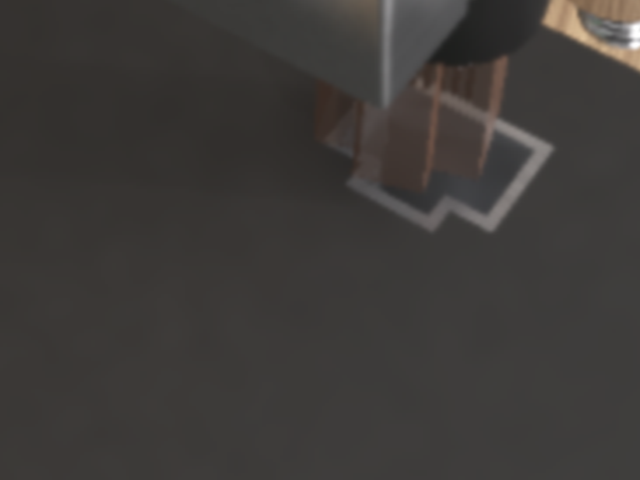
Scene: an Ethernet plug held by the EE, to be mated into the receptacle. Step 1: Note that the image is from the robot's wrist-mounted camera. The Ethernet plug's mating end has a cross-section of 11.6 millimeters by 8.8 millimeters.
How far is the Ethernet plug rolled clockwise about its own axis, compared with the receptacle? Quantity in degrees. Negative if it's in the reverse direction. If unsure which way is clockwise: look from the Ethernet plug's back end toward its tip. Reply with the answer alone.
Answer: -17.2
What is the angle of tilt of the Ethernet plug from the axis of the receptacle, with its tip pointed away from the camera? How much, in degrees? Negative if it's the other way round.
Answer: -1.5
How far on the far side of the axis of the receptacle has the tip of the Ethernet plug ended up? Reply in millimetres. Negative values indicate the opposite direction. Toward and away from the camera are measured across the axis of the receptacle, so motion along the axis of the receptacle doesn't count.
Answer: 0.1
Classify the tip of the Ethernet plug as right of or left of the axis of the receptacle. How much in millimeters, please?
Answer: Left, 2.3 mm
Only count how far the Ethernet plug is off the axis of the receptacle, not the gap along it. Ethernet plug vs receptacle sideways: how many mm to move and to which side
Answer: 2.3 mm, right
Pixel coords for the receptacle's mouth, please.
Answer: (438, 145)
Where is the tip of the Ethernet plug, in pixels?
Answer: (407, 126)
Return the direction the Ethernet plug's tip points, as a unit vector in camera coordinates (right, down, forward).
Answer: [0.03, 0.66, 0.75]
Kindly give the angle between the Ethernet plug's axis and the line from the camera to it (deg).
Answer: 38.7 degrees
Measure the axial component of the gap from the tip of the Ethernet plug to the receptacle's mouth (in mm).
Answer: 1.7 mm
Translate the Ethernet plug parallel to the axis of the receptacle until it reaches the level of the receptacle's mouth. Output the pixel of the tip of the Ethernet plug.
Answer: (405, 141)
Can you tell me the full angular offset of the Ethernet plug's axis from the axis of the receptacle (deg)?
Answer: 1.7 degrees
